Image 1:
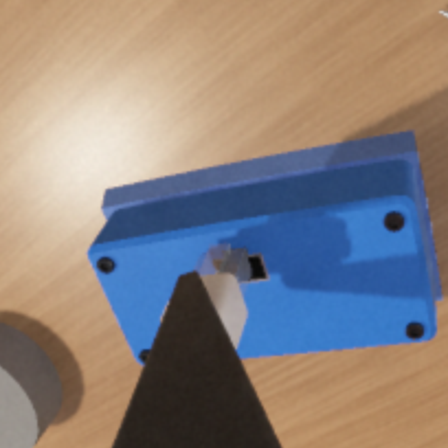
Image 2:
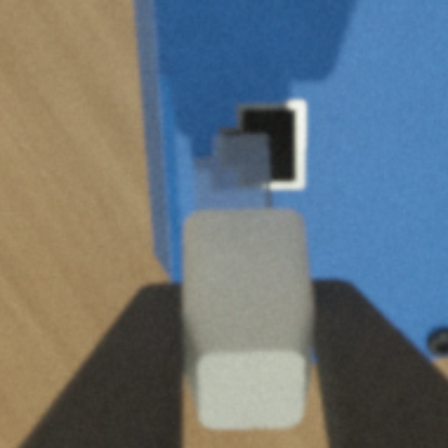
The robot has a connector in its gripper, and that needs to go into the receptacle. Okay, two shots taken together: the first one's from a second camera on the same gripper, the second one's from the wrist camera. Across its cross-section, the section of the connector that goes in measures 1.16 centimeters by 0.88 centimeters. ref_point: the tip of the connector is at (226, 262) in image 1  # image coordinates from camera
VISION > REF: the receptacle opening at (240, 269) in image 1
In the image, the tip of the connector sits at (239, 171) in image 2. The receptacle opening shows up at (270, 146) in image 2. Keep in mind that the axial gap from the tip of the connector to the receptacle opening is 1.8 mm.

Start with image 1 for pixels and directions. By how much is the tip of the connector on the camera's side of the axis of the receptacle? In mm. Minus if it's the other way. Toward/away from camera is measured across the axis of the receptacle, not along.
+2.0
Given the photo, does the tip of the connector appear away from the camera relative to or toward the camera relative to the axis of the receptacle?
Toward
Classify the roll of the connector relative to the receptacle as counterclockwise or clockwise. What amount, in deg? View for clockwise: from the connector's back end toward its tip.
0.9° clockwise
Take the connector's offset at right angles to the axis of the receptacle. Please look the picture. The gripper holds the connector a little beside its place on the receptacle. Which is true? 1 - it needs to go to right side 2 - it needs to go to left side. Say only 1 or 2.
1
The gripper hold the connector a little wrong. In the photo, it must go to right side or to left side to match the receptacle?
Right side
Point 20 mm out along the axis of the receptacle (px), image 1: (223, 318)
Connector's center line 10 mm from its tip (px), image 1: (217, 285)
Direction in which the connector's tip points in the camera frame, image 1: [0.33, -0.61, 0.72]
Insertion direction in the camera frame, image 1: [0.33, -0.61, 0.72]
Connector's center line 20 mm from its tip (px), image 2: (245, 285)
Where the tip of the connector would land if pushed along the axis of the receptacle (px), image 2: (238, 162)
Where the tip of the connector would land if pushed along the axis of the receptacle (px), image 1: (228, 258)
